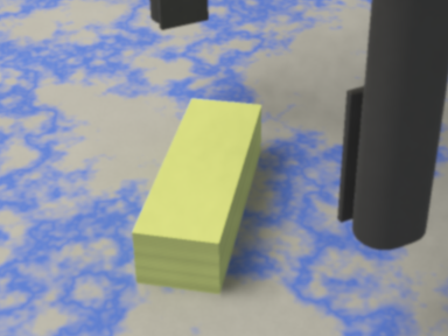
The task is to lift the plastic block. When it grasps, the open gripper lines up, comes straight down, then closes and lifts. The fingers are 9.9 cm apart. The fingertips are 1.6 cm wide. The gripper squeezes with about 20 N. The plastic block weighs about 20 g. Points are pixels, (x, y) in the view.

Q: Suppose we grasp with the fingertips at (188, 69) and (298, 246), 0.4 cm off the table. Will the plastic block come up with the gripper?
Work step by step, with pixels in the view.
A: Way in: clear.
The fingers overlap it by 1.2 cm from their tips.
They meet a corner or a slope.
That's too steep for friction to hold.
Answer: No
